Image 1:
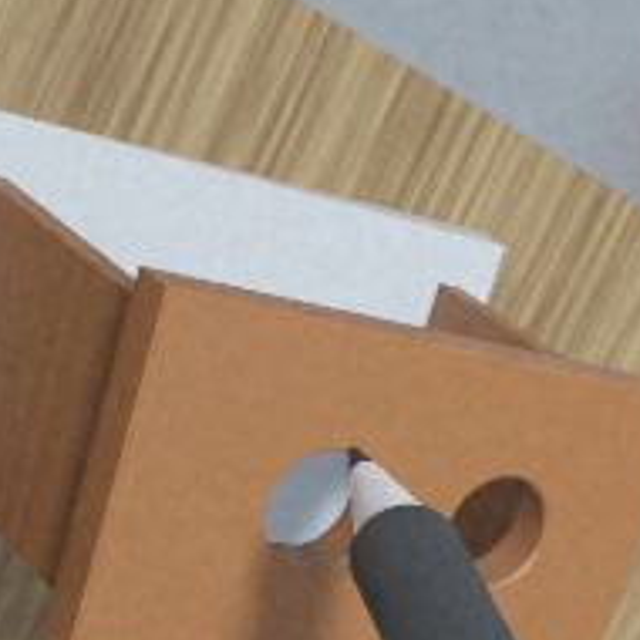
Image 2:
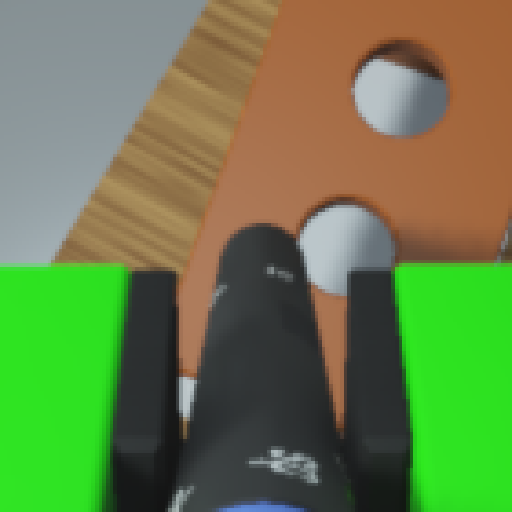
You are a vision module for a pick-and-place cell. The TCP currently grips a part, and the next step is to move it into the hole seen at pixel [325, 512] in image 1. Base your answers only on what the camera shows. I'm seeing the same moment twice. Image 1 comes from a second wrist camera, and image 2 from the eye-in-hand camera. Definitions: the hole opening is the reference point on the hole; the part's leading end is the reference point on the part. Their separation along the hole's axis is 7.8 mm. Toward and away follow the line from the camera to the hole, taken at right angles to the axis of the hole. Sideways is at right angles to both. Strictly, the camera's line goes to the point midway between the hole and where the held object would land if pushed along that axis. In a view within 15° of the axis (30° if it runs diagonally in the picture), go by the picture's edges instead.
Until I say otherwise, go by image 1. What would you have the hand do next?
Swing the part's back end 13° toward the top of the picture and 12° to the far side, pivoting on its leading end. Move the part 0.0059 m toward the bottom of the picture and 0.0083 m to the far side. Then guide it straight in.
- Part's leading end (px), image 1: (353, 451)
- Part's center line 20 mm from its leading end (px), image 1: (411, 567)
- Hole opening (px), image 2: (346, 246)
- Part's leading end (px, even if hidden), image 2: (262, 247)
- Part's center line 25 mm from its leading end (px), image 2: (262, 275)
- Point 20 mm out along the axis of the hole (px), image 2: (352, 210)
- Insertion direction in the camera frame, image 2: [0.02, 0.08, 1.00]
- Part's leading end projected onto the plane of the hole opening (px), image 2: (263, 259)
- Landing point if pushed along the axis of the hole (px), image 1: (307, 415)
